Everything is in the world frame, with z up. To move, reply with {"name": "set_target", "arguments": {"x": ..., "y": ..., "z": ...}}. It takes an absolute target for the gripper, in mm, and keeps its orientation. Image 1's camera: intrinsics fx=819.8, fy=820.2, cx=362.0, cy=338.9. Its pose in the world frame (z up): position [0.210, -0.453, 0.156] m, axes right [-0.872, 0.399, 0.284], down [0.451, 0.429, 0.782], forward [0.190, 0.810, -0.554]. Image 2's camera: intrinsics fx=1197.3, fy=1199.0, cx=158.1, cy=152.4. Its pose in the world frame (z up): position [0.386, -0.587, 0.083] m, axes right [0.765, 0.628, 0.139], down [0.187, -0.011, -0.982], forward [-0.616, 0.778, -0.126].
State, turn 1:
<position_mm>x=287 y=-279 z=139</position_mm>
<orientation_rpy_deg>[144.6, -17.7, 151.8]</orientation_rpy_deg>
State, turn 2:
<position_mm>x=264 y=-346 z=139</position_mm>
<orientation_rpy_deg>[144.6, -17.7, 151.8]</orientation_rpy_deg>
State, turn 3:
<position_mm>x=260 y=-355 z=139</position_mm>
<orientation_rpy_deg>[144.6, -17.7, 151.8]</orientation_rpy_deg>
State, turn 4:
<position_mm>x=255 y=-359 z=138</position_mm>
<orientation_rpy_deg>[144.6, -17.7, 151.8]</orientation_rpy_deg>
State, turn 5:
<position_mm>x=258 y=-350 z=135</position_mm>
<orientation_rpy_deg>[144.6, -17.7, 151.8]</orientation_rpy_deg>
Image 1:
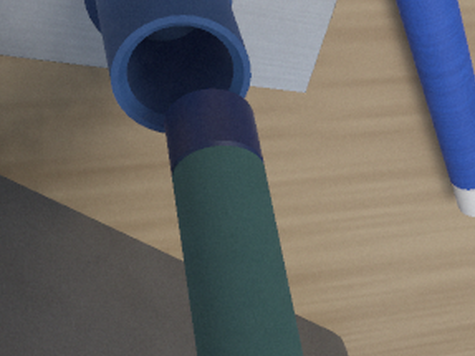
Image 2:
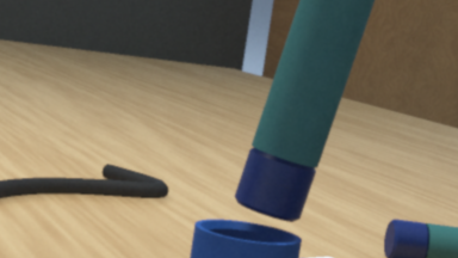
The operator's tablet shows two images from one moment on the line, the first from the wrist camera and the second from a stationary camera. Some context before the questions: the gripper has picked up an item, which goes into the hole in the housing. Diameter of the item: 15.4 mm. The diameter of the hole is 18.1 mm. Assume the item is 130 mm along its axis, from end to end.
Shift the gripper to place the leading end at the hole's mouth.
{"name": "set_target", "arguments": {"x": 258, "y": -356, "z": 131}}
